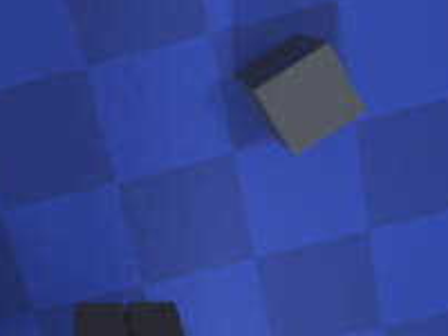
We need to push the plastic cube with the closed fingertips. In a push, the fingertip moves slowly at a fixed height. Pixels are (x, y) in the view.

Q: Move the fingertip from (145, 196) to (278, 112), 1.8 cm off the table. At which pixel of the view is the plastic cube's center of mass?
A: (295, 92)

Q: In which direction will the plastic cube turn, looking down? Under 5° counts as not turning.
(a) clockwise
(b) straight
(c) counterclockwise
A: b
